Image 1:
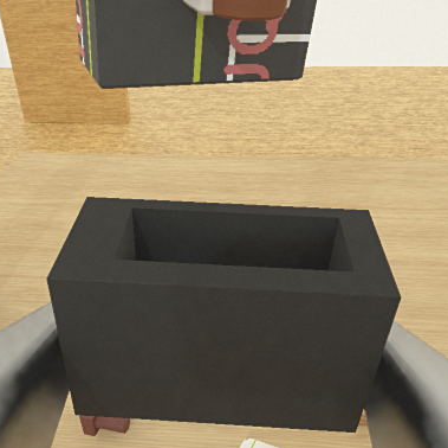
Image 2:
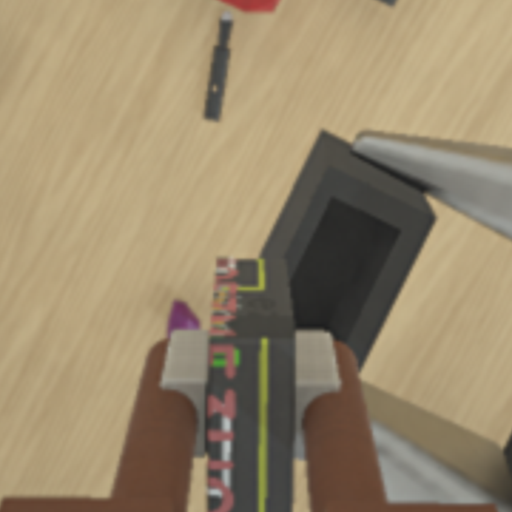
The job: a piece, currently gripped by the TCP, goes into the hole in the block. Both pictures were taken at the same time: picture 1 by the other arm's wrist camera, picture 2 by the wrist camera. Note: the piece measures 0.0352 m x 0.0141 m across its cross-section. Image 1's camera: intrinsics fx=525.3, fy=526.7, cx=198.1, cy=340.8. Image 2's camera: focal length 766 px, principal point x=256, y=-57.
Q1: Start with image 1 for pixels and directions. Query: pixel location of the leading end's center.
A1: x=191, y=71
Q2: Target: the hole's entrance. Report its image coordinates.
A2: x=234, y=237
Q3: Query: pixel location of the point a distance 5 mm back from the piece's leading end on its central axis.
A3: x=193, y=39
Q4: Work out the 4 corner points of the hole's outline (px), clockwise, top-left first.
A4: x=132, y=207, x=339, y=217, x=354, y=272, x=114, y=259
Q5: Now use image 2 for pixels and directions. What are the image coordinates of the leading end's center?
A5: x=249, y=343
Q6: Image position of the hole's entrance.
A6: x=330, y=287
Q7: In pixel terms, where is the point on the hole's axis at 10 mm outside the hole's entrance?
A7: x=333, y=308
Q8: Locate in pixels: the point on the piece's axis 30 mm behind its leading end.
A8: x=250, y=434
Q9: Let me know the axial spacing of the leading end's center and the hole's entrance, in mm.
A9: 22 mm
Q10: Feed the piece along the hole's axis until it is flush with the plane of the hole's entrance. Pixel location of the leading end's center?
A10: x=253, y=291
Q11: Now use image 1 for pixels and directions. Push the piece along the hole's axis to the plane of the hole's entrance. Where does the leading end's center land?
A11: x=190, y=194
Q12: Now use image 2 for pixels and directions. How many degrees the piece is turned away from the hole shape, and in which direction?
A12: 25° counterclockwise
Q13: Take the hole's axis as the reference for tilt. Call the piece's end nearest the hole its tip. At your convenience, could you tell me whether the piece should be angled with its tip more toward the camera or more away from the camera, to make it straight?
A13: Toward
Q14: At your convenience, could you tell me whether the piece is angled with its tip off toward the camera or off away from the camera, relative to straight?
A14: Away
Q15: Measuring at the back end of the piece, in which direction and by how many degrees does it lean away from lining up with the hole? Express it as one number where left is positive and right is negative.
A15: -3°
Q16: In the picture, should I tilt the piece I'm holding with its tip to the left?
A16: No
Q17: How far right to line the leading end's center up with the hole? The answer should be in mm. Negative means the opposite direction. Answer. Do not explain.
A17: 18
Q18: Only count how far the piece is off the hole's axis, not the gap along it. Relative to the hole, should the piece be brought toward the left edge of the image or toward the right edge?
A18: It should be brought toward the right edge.
